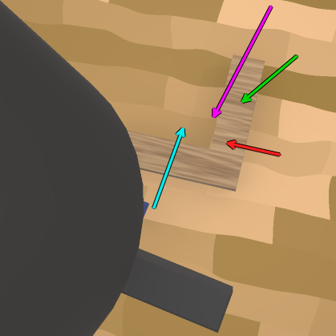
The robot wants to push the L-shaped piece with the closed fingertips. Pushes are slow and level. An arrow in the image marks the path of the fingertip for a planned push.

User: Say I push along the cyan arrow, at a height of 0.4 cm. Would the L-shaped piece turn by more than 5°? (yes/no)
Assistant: yes

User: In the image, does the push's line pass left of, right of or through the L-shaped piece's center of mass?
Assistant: Left of it

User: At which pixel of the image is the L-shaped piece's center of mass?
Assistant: (202, 137)
